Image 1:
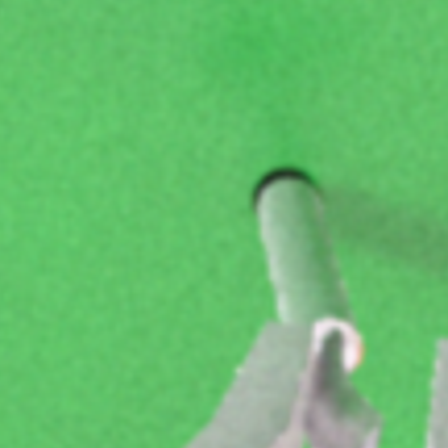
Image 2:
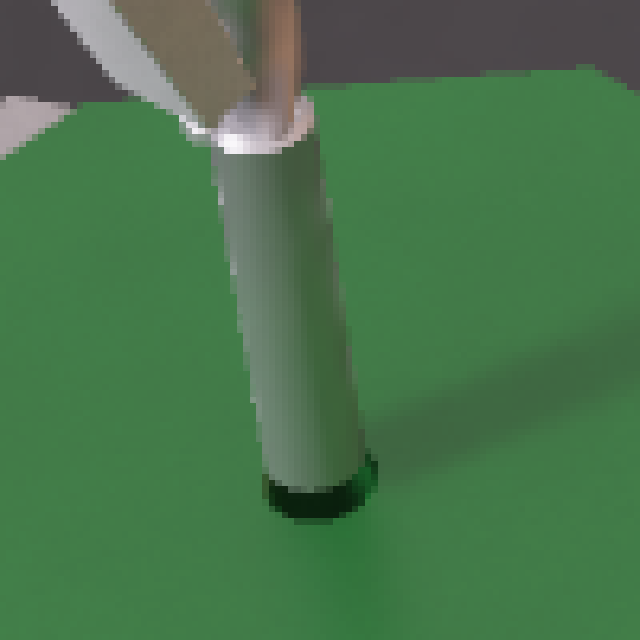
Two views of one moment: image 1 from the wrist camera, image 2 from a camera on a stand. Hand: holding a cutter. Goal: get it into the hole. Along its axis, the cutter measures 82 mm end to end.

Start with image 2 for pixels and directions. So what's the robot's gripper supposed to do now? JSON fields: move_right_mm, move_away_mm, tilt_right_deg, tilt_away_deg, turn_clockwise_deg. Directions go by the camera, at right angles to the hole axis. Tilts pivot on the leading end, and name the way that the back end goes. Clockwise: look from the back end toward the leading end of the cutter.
{"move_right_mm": 0.0, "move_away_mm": -0.1, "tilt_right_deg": 0, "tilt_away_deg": 0, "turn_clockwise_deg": 0}
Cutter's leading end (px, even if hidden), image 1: [288, 204]
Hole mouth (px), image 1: [286, 198]
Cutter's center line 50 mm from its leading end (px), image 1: [344, 424]
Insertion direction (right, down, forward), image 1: [-0.15, -0.43, 0.89]
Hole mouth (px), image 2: [320, 479]
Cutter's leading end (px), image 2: [316, 462]
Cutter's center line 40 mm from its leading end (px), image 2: [253, 80]
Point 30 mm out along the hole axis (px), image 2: [273, 202]
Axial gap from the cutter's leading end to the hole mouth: 2 mm
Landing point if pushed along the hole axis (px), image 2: [319, 479]
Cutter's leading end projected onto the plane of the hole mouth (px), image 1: [286, 197]
